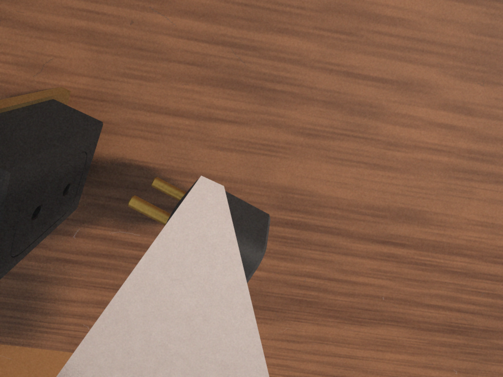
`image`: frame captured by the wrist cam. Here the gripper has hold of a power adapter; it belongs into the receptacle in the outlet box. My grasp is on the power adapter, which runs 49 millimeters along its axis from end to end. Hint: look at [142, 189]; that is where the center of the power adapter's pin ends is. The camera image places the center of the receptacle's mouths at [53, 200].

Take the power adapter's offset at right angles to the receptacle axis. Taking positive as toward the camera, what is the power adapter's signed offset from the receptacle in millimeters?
+12 mm
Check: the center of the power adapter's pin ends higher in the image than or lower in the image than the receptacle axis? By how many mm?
higher, 16 mm
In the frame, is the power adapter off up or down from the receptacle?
up
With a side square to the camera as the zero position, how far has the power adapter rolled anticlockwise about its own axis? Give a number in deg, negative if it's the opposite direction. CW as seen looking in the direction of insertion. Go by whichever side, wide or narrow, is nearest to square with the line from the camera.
32
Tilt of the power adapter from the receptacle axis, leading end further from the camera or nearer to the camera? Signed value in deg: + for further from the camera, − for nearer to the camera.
6
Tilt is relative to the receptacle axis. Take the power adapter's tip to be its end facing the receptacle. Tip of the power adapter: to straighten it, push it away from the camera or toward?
Toward
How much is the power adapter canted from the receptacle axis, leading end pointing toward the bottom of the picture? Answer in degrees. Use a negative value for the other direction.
-5
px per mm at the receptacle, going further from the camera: 1.0
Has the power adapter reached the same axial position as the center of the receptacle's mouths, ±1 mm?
no
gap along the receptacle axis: 29 mm
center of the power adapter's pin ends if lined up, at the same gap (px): [126, 230]
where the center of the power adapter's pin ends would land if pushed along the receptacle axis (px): [65, 156]
